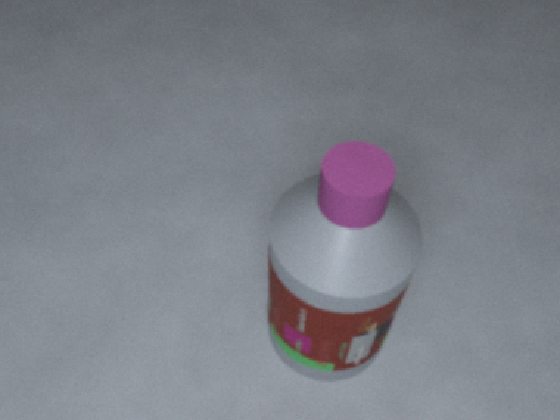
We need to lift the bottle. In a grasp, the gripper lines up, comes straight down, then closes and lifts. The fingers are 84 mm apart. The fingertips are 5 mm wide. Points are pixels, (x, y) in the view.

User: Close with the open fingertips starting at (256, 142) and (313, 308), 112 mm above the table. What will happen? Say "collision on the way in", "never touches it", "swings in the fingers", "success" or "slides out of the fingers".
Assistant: never touches it
